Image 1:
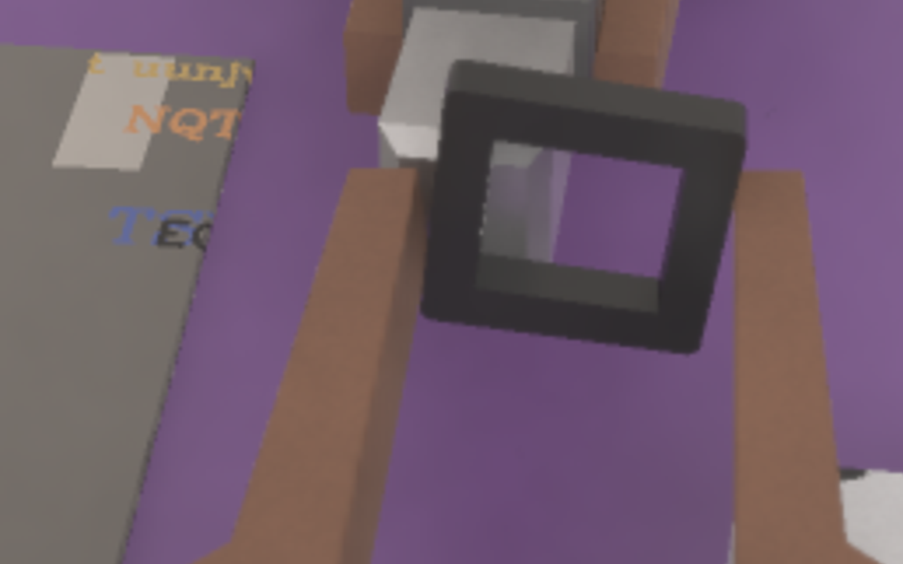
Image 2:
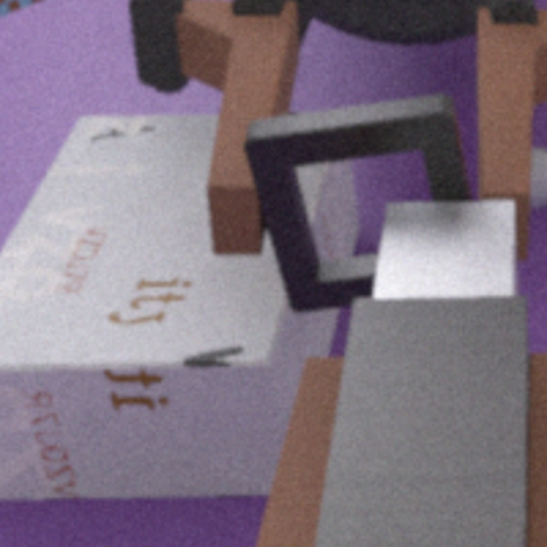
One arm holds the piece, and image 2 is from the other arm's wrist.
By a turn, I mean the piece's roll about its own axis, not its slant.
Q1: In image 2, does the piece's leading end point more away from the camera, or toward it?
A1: Toward
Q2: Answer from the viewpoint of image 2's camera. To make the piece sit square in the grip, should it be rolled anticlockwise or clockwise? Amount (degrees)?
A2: 10.3 deg clockwise
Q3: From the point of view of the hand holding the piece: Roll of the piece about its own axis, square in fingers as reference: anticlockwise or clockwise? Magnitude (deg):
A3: 10.3 deg clockwise
